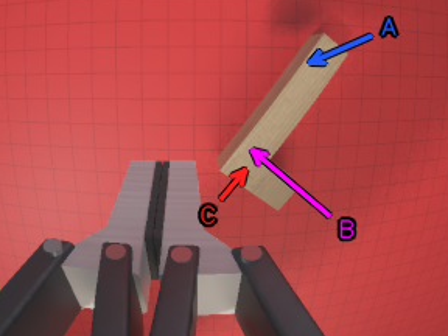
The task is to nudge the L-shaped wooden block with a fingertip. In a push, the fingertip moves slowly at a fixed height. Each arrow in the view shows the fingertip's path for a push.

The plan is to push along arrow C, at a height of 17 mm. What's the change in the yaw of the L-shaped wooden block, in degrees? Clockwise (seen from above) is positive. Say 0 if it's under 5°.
0
